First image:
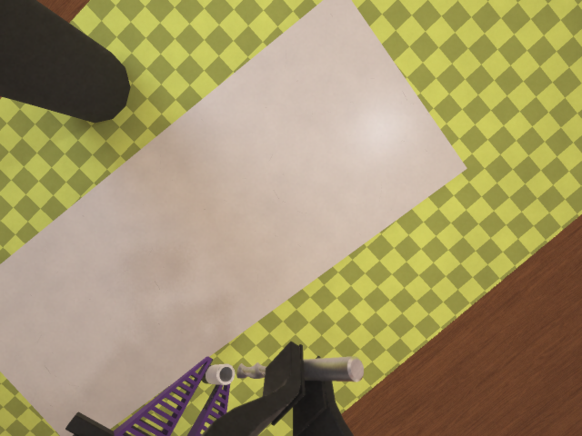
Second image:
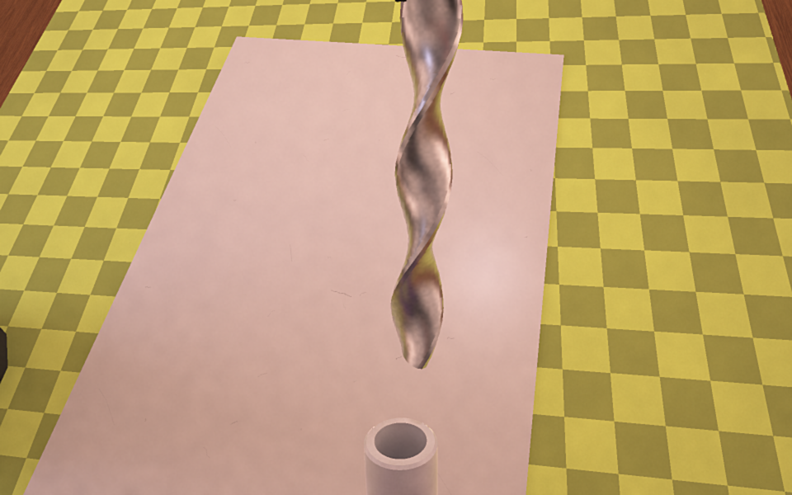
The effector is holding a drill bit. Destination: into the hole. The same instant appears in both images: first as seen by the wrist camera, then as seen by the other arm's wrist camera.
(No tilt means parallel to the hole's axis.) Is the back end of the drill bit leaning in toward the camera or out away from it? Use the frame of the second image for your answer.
away
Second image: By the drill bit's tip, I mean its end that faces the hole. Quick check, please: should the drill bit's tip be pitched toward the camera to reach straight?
No
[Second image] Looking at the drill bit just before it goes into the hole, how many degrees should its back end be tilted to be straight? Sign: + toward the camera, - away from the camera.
+2°
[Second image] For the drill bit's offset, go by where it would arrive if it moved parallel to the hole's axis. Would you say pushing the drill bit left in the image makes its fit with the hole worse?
No
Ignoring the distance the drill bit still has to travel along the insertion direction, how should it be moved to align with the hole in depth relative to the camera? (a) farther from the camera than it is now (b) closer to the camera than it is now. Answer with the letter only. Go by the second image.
b
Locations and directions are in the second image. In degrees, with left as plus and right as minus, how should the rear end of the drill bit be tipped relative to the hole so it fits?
+3°
